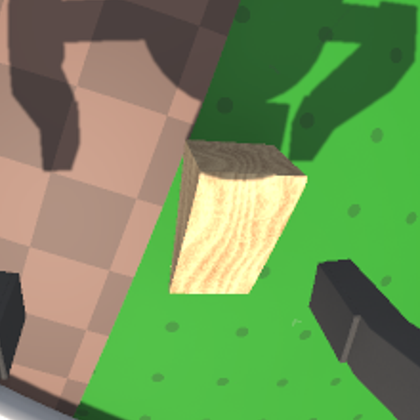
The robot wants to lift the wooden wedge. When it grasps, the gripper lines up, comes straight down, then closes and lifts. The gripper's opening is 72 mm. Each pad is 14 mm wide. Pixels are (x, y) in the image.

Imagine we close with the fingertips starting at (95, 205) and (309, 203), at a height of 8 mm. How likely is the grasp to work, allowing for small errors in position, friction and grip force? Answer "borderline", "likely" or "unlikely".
likely
